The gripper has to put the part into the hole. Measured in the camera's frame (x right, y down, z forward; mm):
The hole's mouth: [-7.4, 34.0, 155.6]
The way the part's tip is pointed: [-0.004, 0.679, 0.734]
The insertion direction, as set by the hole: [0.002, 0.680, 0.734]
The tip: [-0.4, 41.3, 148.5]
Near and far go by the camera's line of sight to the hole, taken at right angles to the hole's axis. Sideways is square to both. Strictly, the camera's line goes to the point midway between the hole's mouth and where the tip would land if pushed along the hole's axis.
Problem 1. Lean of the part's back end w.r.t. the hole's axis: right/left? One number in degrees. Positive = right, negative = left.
0
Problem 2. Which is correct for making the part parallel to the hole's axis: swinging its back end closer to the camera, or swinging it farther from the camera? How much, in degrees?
0°
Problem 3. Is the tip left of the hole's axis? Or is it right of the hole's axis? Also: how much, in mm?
Right, 6 mm
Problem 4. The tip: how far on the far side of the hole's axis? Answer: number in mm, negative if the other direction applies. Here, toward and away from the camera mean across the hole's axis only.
-10
